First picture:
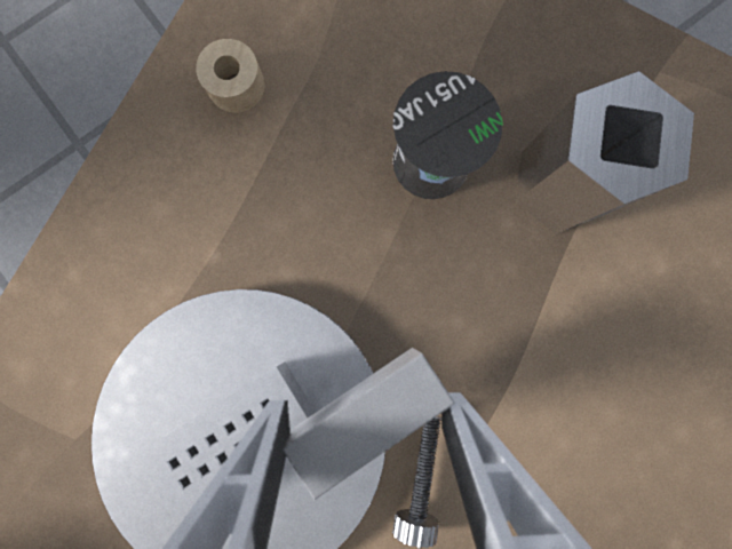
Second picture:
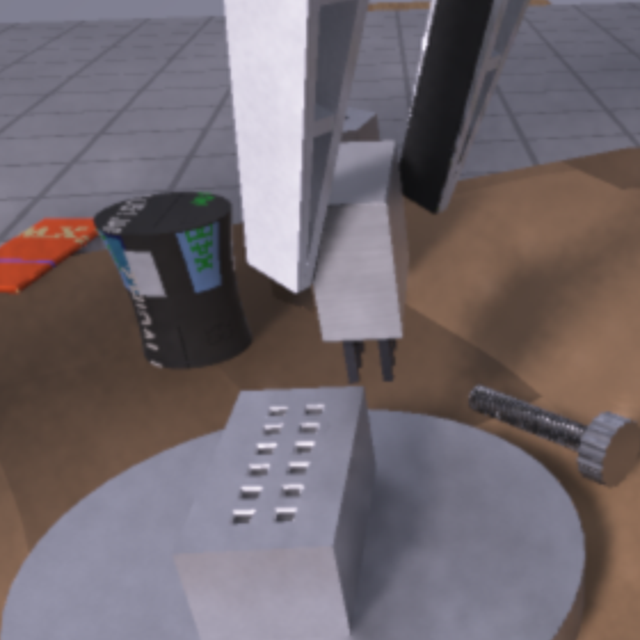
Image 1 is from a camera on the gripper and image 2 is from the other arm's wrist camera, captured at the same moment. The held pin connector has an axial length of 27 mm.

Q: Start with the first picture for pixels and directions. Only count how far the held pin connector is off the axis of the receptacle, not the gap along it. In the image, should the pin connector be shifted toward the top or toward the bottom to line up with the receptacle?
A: Toward the bottom
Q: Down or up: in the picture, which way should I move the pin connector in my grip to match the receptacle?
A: down
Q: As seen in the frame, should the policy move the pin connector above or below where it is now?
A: Below
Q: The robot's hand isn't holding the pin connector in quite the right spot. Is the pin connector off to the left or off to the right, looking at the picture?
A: It's off to the right.
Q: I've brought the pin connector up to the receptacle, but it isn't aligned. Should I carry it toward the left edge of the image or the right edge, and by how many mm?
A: The left edge, 34 mm
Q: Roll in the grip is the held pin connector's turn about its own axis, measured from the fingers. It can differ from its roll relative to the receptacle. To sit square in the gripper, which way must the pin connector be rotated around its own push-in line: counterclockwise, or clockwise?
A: It must be rotated clockwise, by 31.3 degrees.
